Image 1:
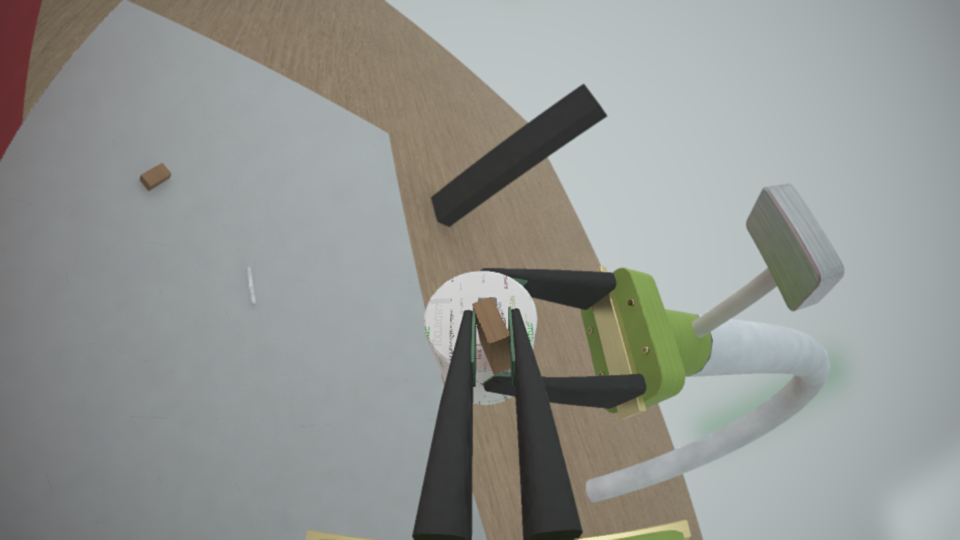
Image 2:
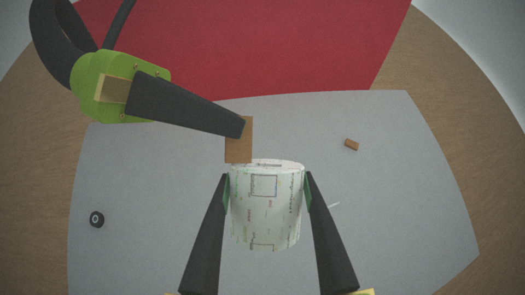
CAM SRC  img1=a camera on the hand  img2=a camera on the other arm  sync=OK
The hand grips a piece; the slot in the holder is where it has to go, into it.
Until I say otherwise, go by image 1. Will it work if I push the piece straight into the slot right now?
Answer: Not yet. Twist the piece 20 degrees clockwise, as seen from its back end. Shift the piece 2 mm left and 22 mm away from the camera. Then guide it straight in.
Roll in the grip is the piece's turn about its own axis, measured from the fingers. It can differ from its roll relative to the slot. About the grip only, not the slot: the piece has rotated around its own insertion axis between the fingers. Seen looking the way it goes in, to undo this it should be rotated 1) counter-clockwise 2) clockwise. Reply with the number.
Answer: 2
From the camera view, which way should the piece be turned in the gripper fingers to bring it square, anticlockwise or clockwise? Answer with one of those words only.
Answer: clockwise
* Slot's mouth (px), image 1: (487, 314)
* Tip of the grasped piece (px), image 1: (495, 353)
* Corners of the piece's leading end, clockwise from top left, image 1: (479, 339), (496, 333), (512, 368), (494, 375)
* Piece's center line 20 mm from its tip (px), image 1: (492, 335)
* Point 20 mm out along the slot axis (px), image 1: (485, 293)
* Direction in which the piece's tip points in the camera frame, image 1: [0.09, 0.58, 0.81]
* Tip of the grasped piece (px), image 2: (237, 162)
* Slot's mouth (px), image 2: (267, 165)
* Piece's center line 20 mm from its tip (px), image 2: (238, 135)
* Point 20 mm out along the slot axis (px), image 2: (268, 138)
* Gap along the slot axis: 1 mm
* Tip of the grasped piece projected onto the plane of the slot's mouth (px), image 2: (237, 164)
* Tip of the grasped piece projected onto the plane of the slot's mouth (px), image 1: (495, 355)
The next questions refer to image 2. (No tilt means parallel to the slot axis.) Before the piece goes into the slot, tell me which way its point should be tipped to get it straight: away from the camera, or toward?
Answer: Away
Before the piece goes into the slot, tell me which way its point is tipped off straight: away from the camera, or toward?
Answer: Toward
